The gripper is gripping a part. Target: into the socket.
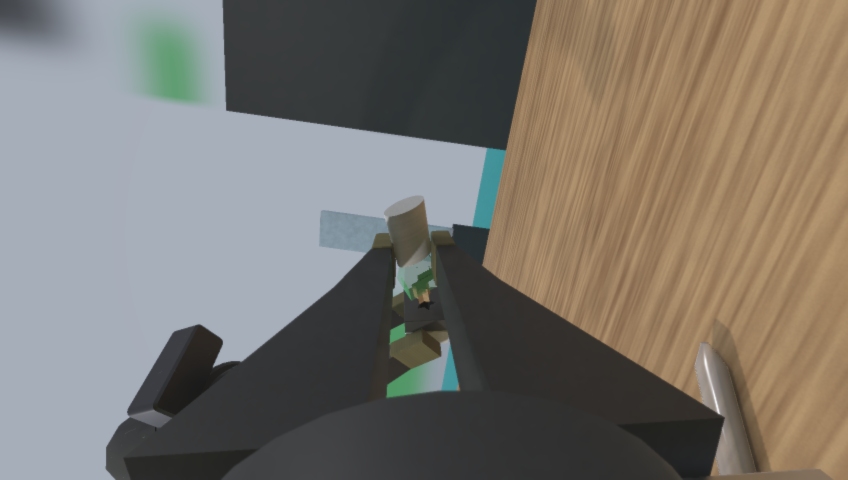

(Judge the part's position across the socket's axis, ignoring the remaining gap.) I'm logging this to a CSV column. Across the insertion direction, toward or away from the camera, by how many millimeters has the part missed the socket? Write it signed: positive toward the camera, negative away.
2

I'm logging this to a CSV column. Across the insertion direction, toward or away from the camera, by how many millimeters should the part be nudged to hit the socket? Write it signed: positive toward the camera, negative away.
-2

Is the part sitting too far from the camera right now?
No

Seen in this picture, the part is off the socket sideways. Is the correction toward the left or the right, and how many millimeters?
Toward the right, 1 mm

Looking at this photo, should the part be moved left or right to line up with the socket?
It should be moved right.

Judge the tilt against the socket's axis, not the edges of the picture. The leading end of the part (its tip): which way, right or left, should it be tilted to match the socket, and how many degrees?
Left, 6°

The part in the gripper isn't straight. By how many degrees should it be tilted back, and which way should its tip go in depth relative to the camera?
7°, tip toward the camera

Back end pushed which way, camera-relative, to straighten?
Away from the camera.

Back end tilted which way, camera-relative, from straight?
Toward the camera.

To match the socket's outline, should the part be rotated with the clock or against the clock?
with

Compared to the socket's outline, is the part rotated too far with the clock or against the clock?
against
